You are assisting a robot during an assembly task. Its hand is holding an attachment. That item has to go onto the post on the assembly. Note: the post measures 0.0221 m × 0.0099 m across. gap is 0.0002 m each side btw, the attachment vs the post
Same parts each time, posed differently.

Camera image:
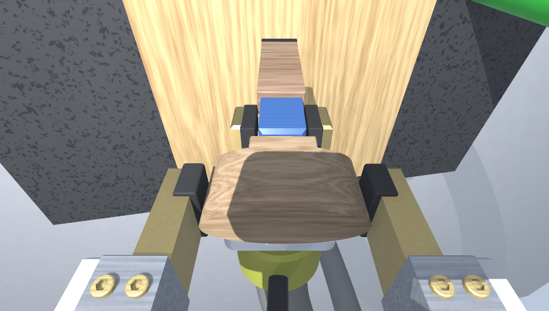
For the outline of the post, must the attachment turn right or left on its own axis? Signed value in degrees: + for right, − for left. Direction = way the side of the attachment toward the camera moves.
0
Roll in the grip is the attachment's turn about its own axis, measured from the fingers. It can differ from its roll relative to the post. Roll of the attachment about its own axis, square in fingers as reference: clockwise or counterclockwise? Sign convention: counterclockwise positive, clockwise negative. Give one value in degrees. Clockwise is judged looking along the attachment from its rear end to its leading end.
0
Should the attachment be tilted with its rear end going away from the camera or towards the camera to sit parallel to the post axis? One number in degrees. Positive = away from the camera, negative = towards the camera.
0
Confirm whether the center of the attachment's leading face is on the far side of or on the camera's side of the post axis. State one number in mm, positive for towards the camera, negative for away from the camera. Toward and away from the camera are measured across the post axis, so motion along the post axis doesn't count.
0
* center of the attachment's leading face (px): (282, 150)
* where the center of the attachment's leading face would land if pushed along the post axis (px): (282, 139)
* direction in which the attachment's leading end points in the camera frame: [0.00, -0.66, 0.75]

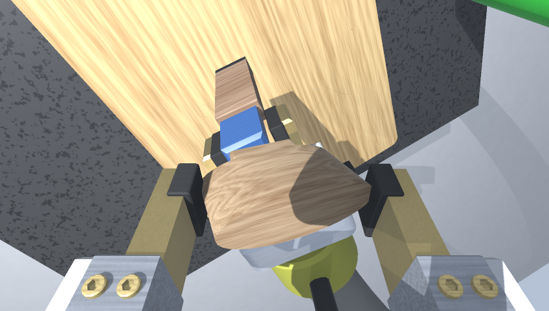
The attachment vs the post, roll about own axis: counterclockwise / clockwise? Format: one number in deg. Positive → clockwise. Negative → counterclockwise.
22
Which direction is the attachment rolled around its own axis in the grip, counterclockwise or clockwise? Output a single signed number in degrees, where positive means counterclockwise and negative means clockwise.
3
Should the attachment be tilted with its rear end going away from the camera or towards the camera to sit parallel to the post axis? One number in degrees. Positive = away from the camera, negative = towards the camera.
6
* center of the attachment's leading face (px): (262, 160)
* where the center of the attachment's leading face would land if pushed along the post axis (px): (259, 148)
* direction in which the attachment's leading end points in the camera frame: [-0.37, -0.43, 0.83]

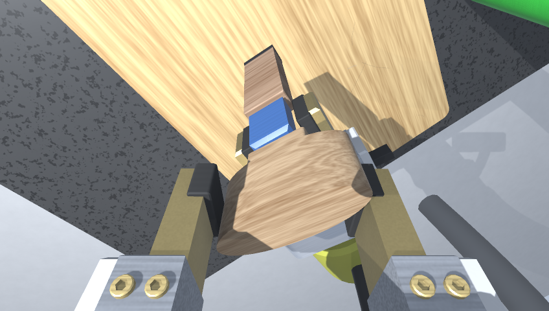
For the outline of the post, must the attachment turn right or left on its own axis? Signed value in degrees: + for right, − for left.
0
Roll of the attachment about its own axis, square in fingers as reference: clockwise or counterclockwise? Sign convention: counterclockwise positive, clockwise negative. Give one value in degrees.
31
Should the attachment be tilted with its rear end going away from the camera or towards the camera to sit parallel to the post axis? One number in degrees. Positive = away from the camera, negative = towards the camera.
2
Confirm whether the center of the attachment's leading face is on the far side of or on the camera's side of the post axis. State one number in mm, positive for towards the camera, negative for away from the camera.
2
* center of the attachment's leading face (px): (283, 153)
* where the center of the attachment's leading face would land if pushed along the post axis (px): (281, 140)
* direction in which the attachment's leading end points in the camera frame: [-0.01, -0.59, 0.81]

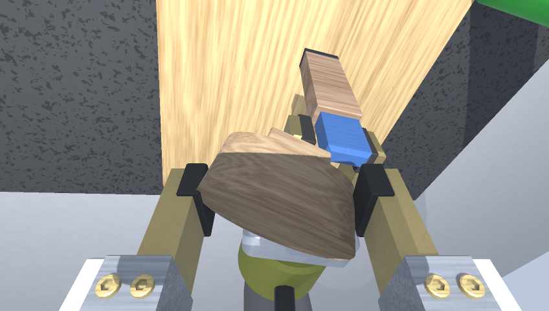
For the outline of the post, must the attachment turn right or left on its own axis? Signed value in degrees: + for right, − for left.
-7
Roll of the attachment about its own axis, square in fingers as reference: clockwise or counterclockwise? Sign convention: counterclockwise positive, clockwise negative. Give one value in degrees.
-21
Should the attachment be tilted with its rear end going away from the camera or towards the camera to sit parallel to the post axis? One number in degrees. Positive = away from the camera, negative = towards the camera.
6
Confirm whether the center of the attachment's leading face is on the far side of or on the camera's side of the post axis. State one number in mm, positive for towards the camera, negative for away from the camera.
13
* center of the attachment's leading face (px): (294, 152)
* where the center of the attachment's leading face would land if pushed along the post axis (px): (294, 147)
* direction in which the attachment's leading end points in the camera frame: [0.21, -0.61, 0.77]

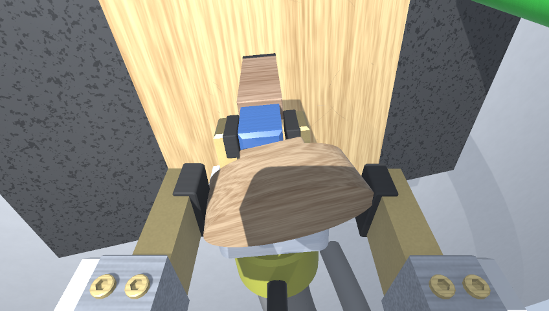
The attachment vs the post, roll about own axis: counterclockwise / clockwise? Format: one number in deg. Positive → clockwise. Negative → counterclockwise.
-5
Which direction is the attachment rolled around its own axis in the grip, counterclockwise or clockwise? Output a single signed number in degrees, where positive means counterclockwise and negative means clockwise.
11
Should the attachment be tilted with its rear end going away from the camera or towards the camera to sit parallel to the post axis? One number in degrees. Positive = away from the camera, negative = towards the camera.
9
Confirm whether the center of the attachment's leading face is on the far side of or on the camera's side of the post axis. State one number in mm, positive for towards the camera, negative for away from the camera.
1
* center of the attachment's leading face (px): (273, 158)
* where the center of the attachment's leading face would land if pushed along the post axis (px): (272, 140)
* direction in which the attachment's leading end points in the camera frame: [-0.14, -0.47, 0.87]

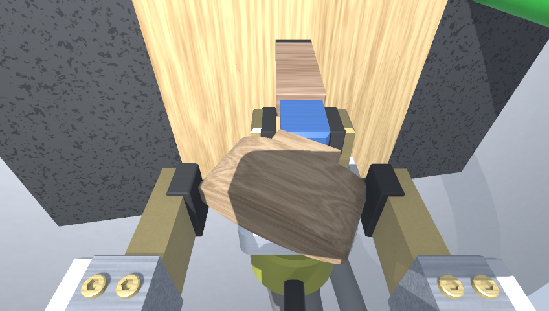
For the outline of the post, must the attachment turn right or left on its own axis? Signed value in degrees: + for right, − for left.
-4
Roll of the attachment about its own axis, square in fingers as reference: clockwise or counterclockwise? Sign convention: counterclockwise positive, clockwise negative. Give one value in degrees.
-4
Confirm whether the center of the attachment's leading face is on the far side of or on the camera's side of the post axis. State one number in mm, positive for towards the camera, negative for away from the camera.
0
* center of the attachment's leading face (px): (306, 152)
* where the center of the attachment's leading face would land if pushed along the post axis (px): (305, 143)
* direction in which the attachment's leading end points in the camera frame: [0.44, -0.61, 0.66]

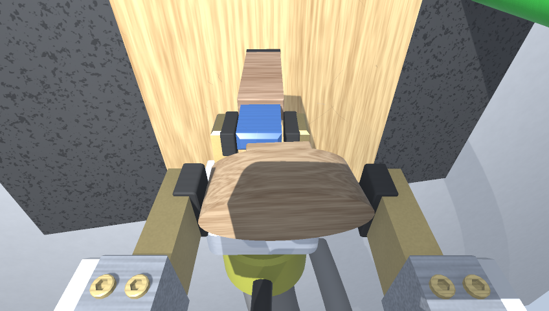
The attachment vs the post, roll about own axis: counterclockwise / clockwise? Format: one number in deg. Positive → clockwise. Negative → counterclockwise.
0
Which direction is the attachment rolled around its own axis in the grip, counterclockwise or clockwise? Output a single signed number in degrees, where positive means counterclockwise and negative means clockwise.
0
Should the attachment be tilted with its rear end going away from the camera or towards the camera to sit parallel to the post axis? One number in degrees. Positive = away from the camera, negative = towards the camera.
10
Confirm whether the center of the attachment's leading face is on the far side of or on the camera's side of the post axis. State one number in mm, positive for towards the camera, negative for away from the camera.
0
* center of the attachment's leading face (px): (278, 157)
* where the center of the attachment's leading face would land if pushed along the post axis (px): (277, 143)
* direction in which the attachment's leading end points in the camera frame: [-0.07, -0.49, 0.87]

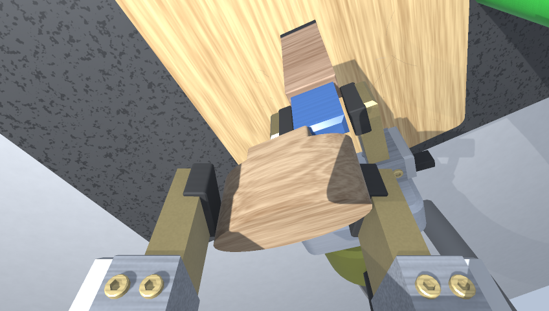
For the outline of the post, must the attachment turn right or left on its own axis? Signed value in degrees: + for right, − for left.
4
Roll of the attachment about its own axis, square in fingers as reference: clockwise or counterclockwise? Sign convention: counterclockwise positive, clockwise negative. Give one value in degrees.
28
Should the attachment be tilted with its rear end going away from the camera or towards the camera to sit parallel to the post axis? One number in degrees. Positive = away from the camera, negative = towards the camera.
0
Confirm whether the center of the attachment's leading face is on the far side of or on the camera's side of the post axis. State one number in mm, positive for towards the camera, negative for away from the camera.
-5
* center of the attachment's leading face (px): (284, 149)
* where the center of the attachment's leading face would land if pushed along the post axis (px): (283, 148)
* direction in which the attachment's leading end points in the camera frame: [0.01, -0.68, 0.74]
